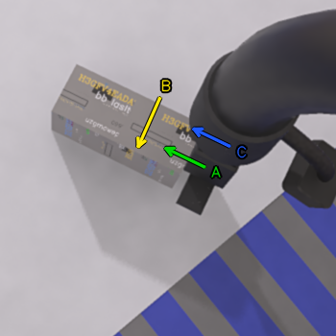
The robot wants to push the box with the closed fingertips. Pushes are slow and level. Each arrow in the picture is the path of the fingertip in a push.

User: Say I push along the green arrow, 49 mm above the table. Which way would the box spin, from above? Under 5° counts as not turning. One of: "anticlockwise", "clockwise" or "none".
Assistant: none
